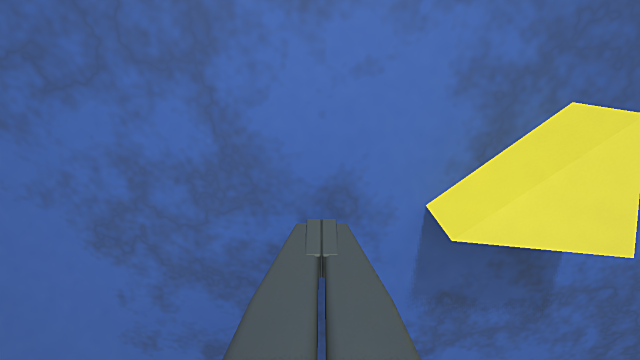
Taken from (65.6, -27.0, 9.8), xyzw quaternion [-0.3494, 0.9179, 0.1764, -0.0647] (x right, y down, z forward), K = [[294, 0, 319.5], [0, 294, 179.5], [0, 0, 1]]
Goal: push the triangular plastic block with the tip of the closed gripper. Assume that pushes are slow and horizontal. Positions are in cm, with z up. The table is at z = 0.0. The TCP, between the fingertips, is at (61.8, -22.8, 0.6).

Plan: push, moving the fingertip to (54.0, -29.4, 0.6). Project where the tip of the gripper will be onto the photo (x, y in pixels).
(601, 238)

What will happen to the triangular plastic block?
It slides along with almost no turn.
